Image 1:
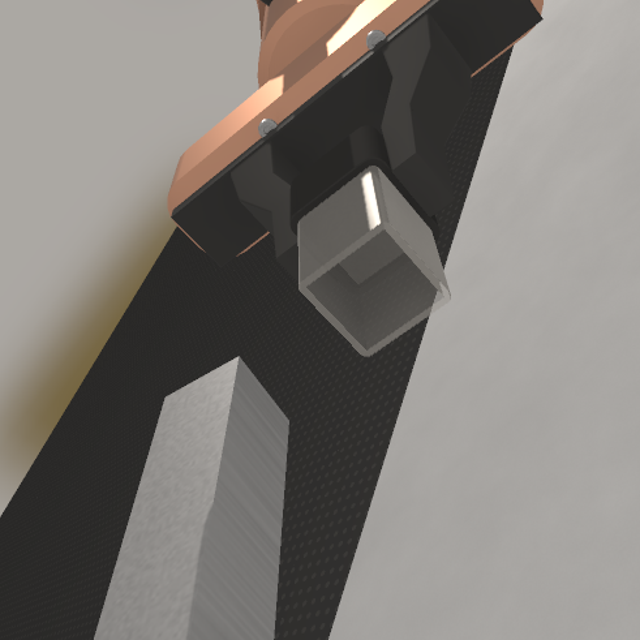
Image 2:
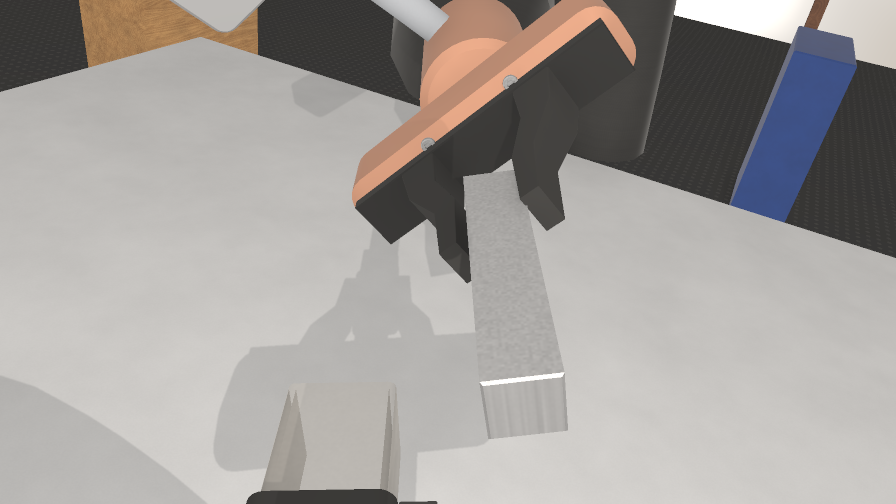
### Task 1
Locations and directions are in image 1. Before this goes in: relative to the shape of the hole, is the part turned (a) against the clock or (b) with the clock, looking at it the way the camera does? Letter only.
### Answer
b
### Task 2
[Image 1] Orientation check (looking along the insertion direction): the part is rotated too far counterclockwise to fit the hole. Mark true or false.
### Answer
False
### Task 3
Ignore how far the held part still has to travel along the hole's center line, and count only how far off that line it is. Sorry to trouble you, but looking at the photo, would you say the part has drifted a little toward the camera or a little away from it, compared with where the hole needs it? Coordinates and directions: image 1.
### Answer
away
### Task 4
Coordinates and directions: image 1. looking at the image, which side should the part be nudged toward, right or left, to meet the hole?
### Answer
right
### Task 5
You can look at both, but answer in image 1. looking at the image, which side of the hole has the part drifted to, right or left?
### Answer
left
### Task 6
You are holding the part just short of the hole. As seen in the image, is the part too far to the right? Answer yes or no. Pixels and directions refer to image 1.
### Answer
No
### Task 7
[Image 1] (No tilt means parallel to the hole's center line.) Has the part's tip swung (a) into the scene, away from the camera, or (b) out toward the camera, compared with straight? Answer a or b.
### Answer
a
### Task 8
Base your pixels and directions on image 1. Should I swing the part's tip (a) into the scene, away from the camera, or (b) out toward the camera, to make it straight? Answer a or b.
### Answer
b
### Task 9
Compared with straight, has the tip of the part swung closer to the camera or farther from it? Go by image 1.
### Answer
farther
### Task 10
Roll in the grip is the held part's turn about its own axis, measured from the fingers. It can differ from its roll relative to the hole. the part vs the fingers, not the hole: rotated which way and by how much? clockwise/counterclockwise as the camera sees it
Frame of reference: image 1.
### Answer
counterclockwise, 30.8°
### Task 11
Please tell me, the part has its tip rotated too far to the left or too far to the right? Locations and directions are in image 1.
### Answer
Too far to the right.
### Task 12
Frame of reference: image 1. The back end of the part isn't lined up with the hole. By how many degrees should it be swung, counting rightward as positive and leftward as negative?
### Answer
+1.9°
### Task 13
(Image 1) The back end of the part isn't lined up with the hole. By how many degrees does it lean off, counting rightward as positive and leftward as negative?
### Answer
-1.9°
